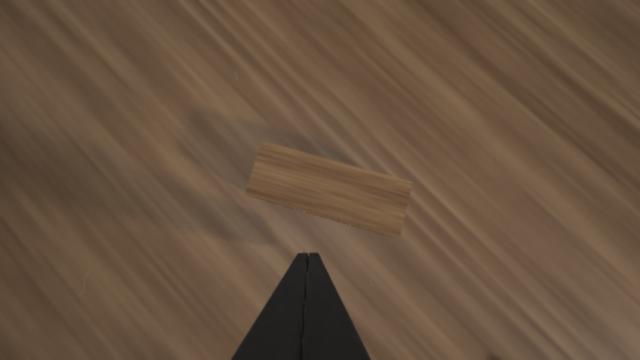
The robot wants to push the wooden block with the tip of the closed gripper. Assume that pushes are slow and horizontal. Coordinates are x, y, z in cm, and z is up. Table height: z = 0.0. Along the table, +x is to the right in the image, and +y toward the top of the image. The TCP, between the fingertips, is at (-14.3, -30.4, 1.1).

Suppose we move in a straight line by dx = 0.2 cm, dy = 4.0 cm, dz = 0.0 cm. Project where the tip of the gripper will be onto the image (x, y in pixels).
(312, 164)

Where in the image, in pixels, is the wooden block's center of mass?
(328, 191)

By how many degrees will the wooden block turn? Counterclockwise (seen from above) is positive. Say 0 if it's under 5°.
-37

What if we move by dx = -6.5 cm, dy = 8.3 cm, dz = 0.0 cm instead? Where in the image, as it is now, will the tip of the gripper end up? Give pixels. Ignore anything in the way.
(163, 71)

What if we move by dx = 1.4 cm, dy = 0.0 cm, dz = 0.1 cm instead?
(344, 261)

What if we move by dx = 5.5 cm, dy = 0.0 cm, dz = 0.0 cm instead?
(443, 261)
